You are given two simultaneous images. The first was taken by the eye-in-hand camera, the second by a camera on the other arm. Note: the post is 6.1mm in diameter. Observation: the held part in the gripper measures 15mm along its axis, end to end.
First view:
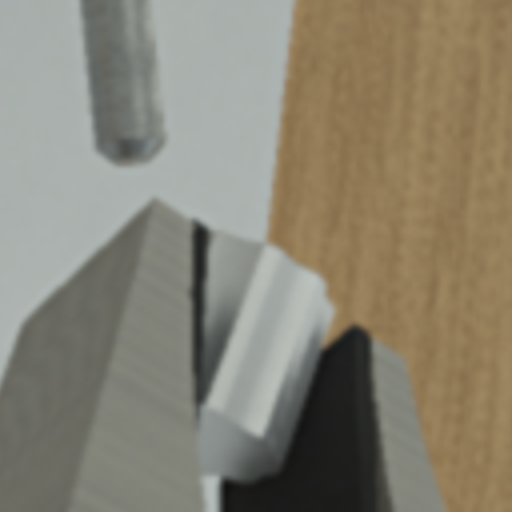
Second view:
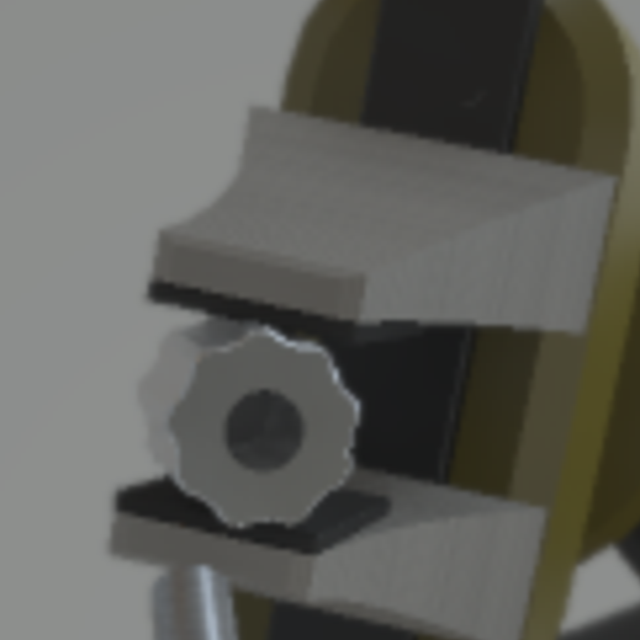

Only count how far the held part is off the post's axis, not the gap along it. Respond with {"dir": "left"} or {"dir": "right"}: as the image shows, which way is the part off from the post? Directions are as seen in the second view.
{"dir": "right"}

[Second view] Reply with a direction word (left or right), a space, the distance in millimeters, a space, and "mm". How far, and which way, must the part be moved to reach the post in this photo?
left 7.5 mm

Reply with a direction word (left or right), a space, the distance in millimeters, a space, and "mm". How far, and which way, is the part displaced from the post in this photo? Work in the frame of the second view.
right 7.5 mm

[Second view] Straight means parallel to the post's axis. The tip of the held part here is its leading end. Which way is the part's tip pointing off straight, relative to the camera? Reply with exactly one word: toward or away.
toward

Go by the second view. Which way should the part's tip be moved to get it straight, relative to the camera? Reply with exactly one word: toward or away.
away

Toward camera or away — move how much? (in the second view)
4.1 mm away from the camera.

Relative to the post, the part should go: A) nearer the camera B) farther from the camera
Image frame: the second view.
B

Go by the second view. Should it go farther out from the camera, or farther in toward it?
Farther out from the camera, 4.1 mm.

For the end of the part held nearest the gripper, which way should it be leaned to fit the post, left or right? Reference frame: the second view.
right

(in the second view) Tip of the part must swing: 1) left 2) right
1

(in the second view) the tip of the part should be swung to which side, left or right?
left
